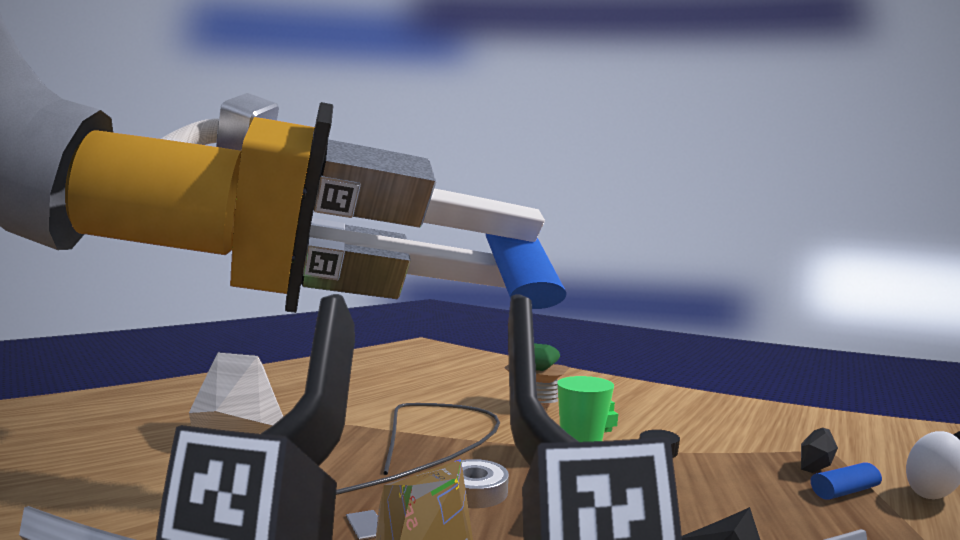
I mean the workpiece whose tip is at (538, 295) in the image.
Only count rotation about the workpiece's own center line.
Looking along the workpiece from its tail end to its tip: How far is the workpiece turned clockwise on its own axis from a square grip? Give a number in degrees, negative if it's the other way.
7

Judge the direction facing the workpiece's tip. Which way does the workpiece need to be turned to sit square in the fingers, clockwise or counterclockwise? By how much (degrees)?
Clockwise, 7 deg
